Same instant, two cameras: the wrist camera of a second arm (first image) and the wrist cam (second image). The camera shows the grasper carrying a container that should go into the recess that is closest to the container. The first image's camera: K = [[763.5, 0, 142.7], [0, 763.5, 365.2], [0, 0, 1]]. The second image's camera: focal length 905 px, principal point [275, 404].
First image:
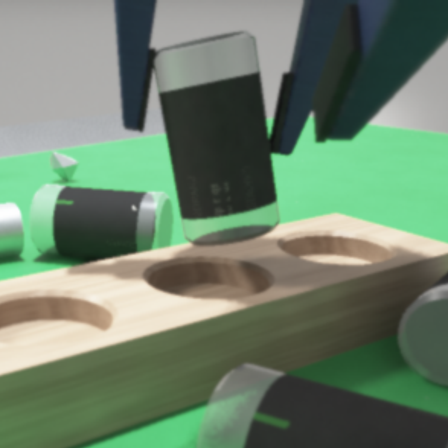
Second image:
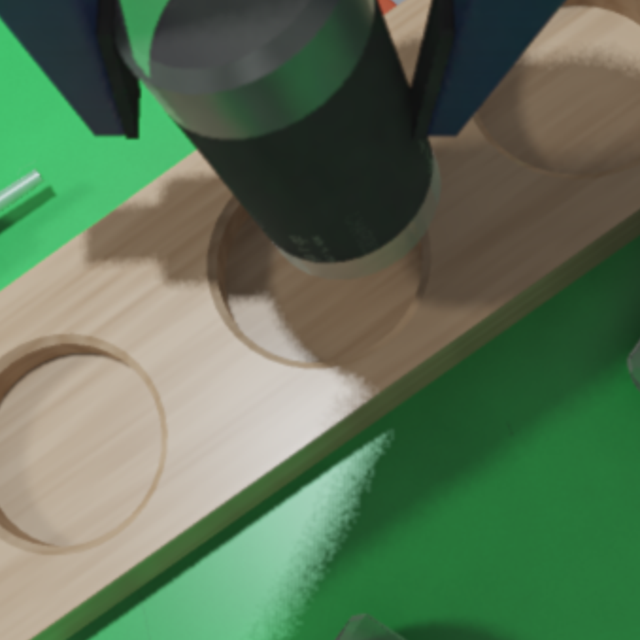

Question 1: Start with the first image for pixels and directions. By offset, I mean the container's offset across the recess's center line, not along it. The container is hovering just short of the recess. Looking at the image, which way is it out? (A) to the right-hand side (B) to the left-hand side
A

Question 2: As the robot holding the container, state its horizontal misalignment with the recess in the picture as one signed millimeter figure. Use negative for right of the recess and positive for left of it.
-7.4 mm

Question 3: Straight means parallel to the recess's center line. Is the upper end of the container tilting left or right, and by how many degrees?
Left, 12 degrees

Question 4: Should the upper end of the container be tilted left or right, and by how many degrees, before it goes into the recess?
Right, 12 degrees

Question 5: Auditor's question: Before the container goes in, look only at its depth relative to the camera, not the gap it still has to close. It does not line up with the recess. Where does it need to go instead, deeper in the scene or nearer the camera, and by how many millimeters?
Nearer the camera, 7.1 mm

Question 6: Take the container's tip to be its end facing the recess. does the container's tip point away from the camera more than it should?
no

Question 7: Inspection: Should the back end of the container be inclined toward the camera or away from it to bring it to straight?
The back end should be inclined 5° toward the camera.
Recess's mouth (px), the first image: [208, 276]
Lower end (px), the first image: [232, 235]
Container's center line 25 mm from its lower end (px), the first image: [220, 158]
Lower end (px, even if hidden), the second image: [354, 201]
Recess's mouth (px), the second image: [316, 258]
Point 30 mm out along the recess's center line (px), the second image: [296, 198]
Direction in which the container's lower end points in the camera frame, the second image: [0.35, 0.27, 0.90]
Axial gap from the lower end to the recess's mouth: 12.2 mm
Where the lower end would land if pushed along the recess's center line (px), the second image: [358, 226]
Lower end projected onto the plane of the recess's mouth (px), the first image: [230, 270]

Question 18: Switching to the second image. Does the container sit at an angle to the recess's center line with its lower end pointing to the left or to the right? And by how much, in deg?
10° right

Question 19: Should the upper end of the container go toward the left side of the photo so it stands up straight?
No
